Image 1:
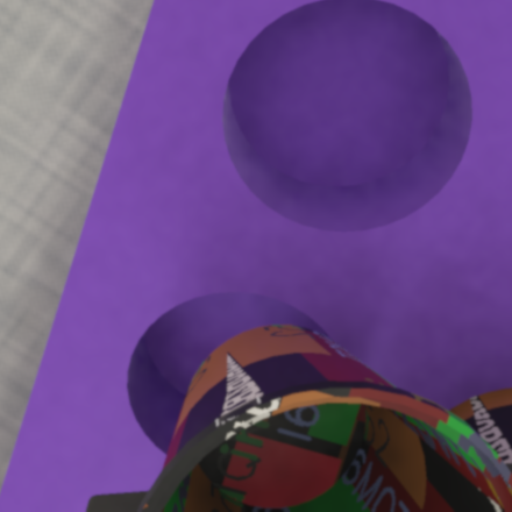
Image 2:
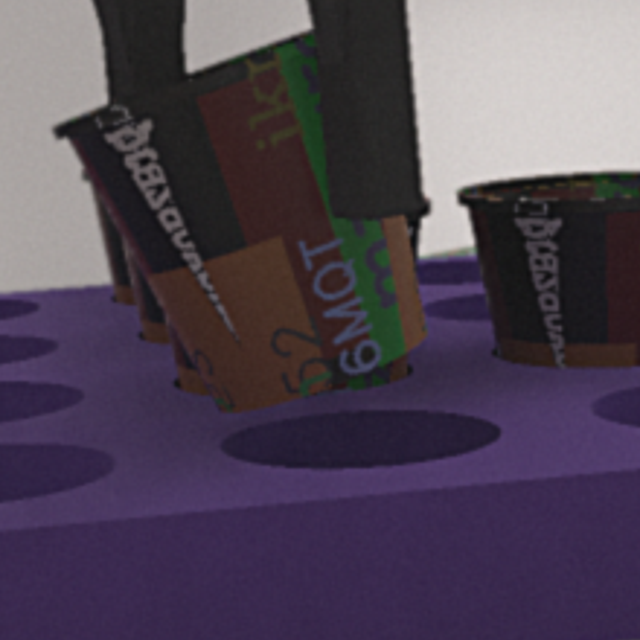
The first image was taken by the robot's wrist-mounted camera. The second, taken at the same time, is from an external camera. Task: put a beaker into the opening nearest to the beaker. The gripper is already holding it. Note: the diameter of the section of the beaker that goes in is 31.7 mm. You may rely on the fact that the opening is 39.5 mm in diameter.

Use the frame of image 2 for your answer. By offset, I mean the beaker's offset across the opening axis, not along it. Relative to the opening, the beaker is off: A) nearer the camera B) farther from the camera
B
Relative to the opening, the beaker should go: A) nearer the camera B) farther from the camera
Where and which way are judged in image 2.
A
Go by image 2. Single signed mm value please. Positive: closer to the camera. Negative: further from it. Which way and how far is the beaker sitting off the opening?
-5.6
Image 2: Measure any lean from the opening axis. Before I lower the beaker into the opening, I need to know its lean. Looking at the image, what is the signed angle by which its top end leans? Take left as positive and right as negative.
17°
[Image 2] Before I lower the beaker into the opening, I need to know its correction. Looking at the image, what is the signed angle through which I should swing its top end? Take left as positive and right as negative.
-17°
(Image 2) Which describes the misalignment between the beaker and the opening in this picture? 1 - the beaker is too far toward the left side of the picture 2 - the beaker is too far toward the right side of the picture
1
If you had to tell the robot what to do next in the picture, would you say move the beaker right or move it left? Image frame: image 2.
I'd say move it right.
